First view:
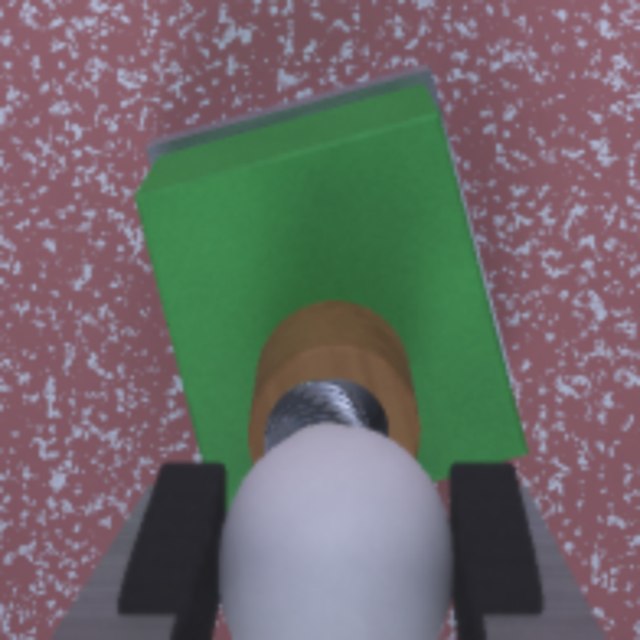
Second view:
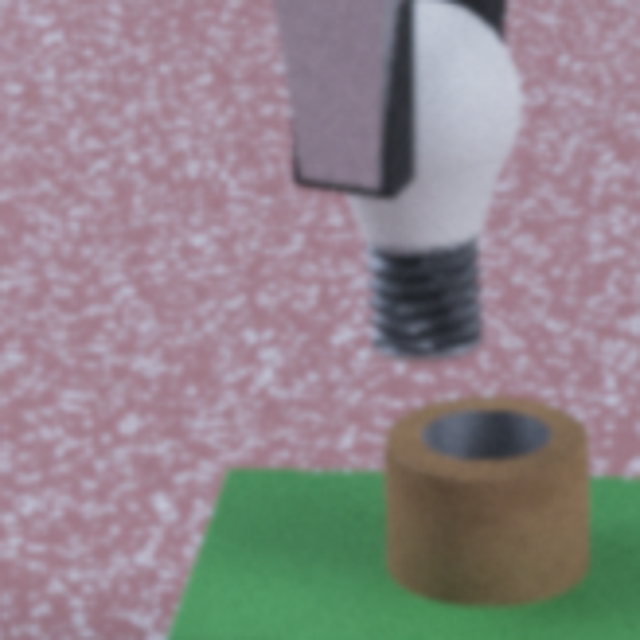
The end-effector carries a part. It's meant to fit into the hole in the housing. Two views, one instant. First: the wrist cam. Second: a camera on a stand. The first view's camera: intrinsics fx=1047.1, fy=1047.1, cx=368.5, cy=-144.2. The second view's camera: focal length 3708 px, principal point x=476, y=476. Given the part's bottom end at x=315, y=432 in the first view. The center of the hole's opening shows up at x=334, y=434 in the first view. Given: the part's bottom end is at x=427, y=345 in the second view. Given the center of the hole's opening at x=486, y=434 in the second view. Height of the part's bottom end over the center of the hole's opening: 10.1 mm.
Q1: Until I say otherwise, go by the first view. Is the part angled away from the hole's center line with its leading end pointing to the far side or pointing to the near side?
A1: Far side

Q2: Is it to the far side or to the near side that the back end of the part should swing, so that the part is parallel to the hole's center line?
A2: Far side

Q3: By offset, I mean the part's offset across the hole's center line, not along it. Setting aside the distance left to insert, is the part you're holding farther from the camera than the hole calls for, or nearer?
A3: Nearer

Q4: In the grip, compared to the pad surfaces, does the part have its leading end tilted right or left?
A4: Left

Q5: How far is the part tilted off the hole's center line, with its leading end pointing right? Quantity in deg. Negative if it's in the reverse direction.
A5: -5

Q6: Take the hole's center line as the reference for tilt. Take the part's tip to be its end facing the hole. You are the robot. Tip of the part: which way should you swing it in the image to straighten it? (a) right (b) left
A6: a
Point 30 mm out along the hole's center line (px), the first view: x=338, y=599
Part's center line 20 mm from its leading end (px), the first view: x=331, y=527
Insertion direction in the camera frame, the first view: [-0.04, 0.04, 1.00]
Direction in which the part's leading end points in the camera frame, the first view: [-0.12, 0.10, 0.99]
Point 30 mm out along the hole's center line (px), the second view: x=483, y=159
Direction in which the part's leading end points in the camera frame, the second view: [0.04, 0.95, 0.32]
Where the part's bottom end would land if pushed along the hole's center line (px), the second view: x=429, y=436
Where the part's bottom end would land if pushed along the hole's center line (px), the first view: x=316, y=389
